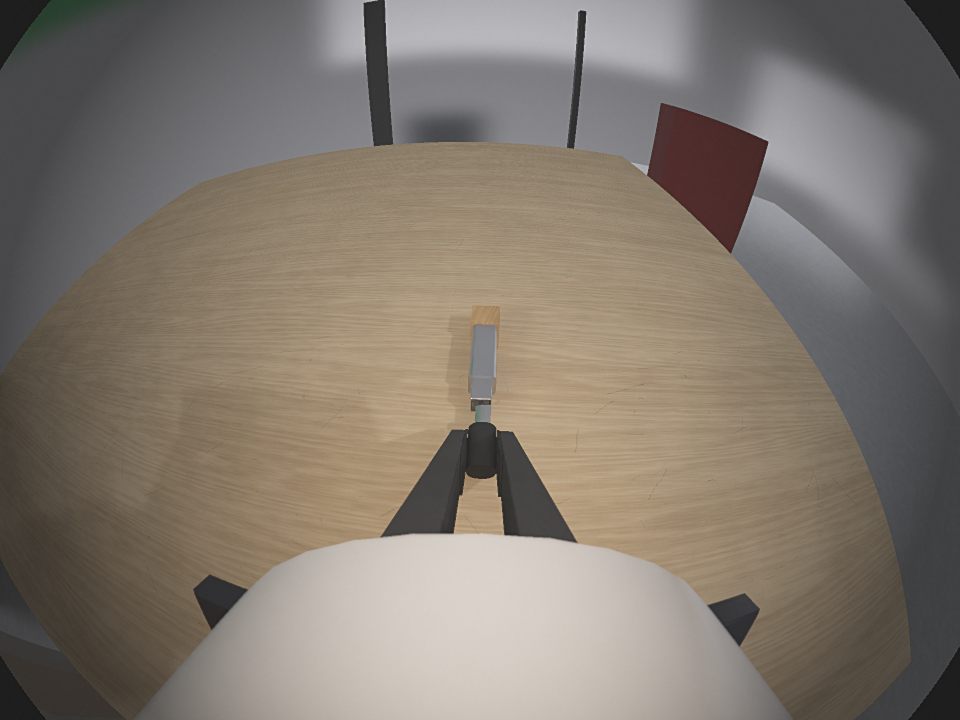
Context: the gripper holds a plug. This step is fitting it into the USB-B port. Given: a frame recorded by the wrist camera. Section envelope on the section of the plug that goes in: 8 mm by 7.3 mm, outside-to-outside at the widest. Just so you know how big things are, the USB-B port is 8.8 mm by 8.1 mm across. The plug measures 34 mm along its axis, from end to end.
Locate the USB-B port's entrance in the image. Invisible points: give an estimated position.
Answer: (480, 405)
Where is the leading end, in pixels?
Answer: (483, 409)
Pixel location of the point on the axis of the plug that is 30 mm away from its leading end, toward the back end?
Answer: (481, 463)
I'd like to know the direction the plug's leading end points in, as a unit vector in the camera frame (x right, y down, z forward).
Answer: [0.04, -0.70, 0.72]
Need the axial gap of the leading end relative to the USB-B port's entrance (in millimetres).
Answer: 2 mm
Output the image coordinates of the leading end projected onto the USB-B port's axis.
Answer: (480, 408)
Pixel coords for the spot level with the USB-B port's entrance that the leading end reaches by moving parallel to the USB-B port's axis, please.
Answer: (483, 406)
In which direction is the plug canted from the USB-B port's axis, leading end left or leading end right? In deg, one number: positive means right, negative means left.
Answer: -1
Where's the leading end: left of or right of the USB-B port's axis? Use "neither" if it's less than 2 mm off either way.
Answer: neither
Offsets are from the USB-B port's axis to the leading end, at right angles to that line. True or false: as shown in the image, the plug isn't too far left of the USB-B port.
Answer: True
